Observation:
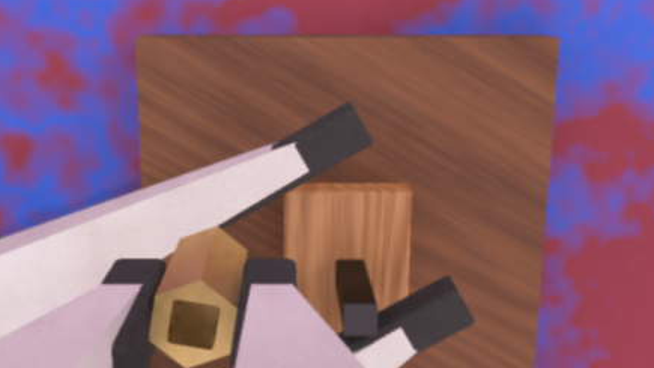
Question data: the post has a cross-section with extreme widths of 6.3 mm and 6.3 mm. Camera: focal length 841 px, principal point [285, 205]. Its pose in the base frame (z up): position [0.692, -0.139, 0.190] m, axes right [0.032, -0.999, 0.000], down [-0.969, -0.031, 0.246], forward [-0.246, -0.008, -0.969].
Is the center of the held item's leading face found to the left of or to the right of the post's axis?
left
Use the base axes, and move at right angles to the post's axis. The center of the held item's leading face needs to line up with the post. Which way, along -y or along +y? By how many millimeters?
27.5 mm -y
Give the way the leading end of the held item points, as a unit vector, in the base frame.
[0.00, 0.00, -1.00]
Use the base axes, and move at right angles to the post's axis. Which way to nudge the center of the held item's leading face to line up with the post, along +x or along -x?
-x
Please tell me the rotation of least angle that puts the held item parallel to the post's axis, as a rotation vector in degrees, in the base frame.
[0, 0, 0]
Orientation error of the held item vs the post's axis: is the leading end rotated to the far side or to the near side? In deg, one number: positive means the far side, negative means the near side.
0
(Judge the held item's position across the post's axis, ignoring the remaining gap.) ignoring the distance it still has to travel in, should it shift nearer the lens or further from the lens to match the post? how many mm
further from the lens, 14.9 mm
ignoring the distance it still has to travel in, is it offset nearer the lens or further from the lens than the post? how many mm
nearer the lens, 14.9 mm
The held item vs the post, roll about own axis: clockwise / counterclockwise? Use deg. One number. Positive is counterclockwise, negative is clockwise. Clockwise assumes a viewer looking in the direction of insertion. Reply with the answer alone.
-10
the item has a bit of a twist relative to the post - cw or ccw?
cw
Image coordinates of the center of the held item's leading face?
[210, 262]
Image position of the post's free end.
[360, 320]
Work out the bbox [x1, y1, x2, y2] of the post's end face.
[343, 304, 377, 335]
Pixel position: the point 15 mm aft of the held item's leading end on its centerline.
[202, 292]
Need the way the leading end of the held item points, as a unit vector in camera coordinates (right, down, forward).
[0.00, -0.25, 0.97]
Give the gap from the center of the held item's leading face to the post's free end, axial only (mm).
9.7
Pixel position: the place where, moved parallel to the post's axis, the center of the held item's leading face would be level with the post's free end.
[215, 245]
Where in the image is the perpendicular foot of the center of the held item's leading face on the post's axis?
[365, 340]
